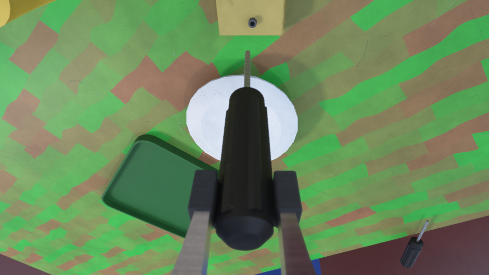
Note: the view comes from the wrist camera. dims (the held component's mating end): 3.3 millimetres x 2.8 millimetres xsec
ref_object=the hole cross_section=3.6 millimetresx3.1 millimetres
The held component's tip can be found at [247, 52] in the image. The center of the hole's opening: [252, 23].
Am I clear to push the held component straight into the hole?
No. Swing the held component's back end 4° left and 3° away from the camera, pivoting on its tip. Roll it 2° counterclockwise, as seen from its back end. Then slide it straight in.
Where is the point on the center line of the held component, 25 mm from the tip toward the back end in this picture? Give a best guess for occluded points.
[247, 72]
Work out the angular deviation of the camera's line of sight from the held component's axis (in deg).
24
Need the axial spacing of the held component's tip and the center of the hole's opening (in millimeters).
42.4
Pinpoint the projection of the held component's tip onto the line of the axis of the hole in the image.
[247, 51]
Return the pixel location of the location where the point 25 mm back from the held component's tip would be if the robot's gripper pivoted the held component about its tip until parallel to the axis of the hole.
[243, 74]
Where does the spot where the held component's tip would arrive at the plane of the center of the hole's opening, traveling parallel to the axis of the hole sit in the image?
[252, 24]
